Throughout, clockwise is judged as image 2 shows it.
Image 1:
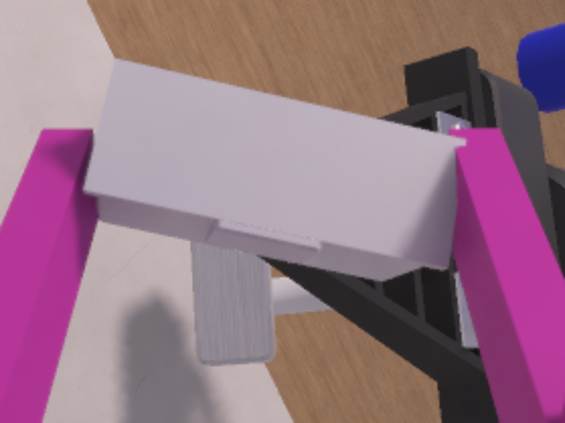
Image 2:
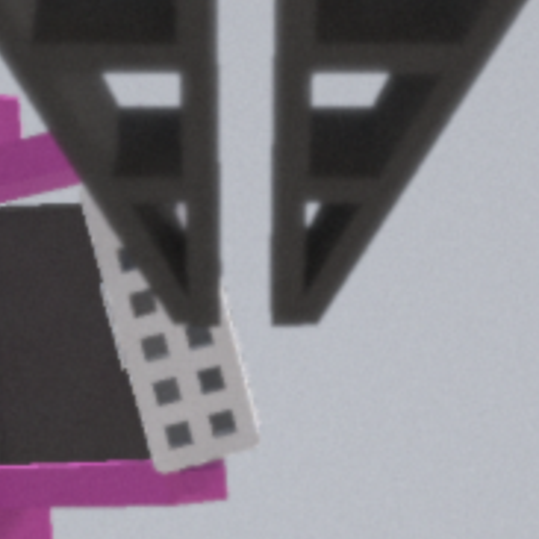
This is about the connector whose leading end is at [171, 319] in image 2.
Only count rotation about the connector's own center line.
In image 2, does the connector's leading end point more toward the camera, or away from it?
toward

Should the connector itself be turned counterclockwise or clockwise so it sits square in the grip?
clockwise

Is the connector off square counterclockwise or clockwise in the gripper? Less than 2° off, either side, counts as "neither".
counterclockwise
